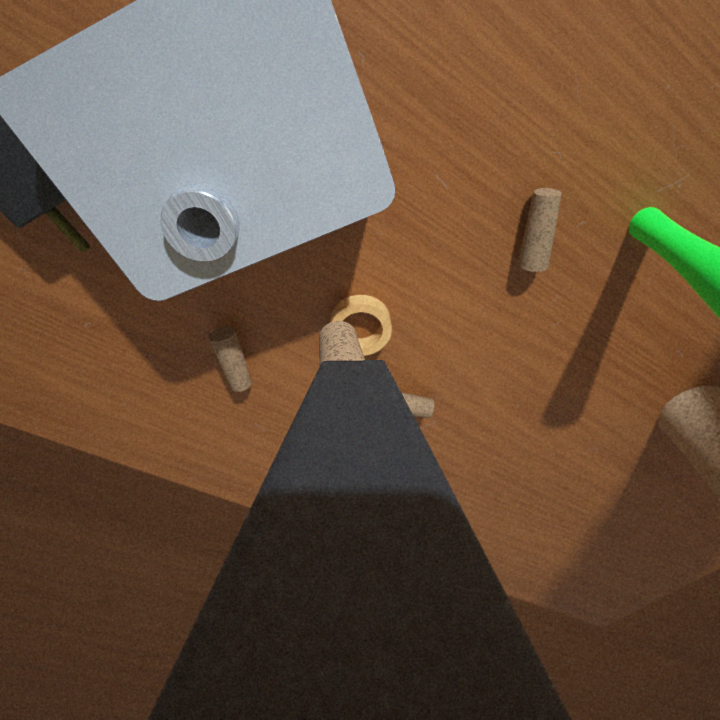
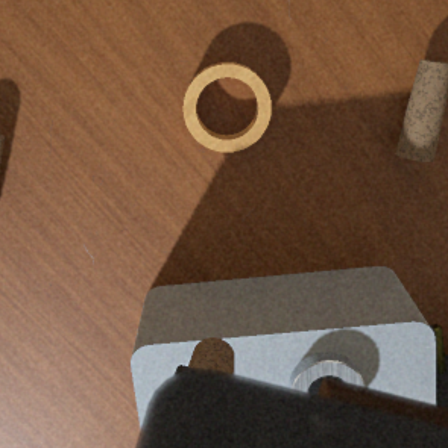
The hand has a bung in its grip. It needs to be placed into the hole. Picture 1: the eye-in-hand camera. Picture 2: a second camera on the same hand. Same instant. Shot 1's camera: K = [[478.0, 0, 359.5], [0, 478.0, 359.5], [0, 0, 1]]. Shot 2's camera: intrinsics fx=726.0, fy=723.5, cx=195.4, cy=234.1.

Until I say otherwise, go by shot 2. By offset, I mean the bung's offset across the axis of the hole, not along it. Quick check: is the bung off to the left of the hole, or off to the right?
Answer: It's off to the left.
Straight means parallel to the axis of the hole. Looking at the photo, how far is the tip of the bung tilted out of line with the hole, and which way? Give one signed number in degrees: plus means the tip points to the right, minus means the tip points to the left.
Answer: 6°
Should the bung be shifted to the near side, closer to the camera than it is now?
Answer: No
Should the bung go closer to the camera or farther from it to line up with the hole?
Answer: Farther
